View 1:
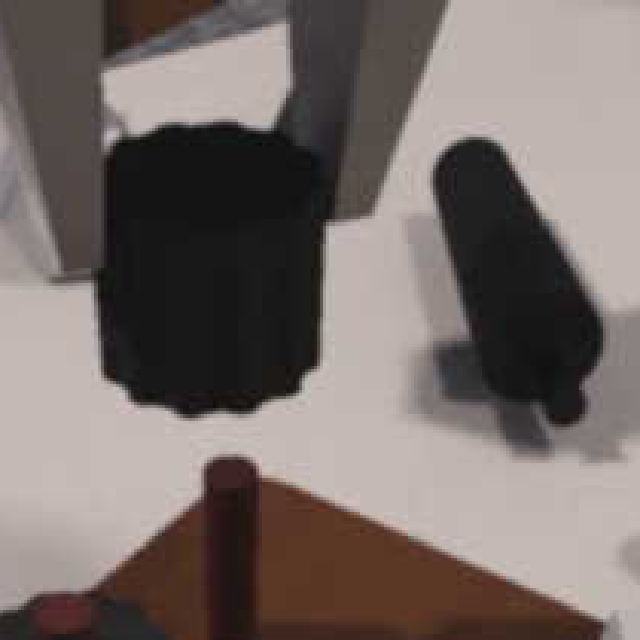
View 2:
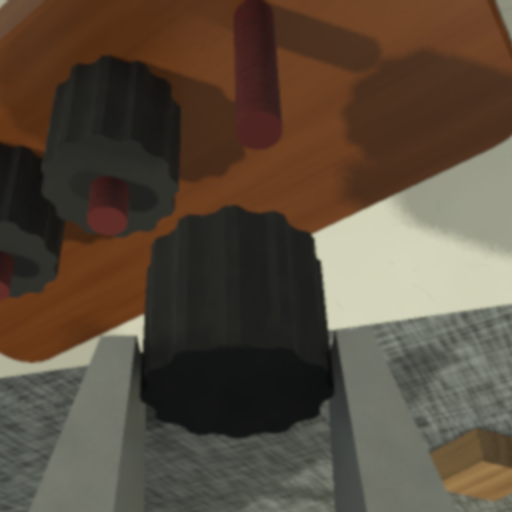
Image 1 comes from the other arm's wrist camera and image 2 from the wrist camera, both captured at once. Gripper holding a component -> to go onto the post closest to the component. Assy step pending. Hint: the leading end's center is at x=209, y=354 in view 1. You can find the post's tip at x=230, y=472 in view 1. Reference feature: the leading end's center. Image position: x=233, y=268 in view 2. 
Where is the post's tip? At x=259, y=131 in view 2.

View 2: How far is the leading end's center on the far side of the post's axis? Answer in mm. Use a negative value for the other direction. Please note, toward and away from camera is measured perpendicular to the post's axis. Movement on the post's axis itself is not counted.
6.0
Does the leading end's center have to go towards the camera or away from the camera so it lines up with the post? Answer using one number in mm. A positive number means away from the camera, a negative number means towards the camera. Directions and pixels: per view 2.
-6.0
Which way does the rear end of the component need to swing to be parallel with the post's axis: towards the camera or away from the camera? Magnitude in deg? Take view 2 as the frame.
0 deg
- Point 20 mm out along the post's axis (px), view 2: x=264, y=225
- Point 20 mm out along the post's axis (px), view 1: x=229, y=339
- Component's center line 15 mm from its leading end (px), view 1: x=206, y=236
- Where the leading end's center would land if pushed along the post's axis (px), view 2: x=231, y=162
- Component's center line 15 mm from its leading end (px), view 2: x=235, y=351
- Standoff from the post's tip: 22.7 mm
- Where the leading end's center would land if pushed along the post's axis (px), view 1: x=213, y=506
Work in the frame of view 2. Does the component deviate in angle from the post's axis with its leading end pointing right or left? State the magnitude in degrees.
0 deg
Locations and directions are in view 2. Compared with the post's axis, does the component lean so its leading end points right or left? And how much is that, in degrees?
0 deg
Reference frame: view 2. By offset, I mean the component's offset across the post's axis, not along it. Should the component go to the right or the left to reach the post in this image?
The right
